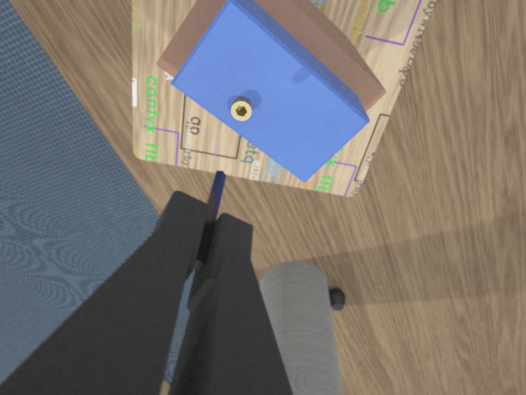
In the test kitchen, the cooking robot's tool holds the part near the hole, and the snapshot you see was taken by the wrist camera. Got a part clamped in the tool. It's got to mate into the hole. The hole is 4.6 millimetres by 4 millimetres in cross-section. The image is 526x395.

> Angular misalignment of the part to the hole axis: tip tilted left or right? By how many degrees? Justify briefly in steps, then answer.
Tip at (220, 175)
30 mm back along its center line: (205, 234)
If it were straight, that would be at (205, 235)
The difference has a component of 0.7 px left
At about 3.86 px/mm, that's 0.7 / 3.86 = 0.2 mm
Its back end leans asin(0.2 / 30) = 0° that way
Answer: 0°
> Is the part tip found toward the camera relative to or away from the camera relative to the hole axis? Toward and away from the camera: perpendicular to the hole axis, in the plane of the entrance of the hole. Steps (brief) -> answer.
Tip at (220, 175), hole at (241, 111)
Gap along the axis ≈ 29.9 mm
Pushed straight in, it lands at (229, 135)
Its miss has a component of 26.0 px away from the camera
Scale that way ≈ 2.38 px/mm
Offset = 26.0 / 2.38 = 10.9 mm
Answer: Away
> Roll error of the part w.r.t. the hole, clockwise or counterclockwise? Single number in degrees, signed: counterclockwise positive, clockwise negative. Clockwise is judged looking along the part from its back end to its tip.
8
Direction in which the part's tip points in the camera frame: [0.02, -0.56, 0.83]
